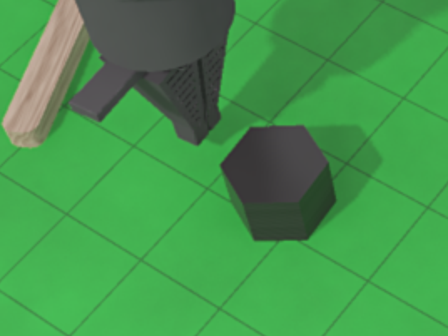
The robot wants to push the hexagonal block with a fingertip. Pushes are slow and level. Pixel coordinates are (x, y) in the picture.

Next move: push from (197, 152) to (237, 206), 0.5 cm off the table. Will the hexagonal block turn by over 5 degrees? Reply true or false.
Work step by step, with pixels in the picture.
In the picture, it goes mostly down.
The center of mass is at (279, 183). Projected to the push's height, it's at (282, 196).
The push's line passes left of the center of mass.
Pushing down, left of the center of mass, turns it counterclockwise.
Answer: true
